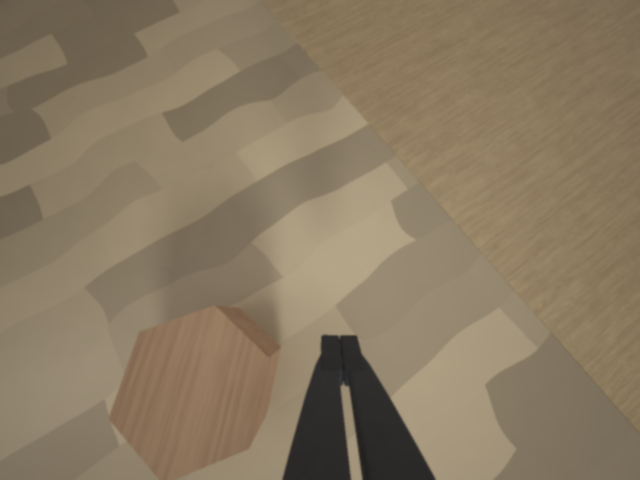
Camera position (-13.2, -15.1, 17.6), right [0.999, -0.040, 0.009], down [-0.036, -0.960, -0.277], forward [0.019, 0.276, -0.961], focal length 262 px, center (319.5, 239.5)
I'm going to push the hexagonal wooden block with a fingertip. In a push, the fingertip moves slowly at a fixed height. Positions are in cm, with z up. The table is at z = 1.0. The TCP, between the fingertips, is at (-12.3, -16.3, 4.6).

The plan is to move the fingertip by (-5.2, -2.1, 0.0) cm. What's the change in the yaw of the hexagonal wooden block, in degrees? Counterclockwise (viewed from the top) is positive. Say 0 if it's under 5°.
-10

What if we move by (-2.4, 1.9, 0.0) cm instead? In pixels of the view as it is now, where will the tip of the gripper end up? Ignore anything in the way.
(287, 301)
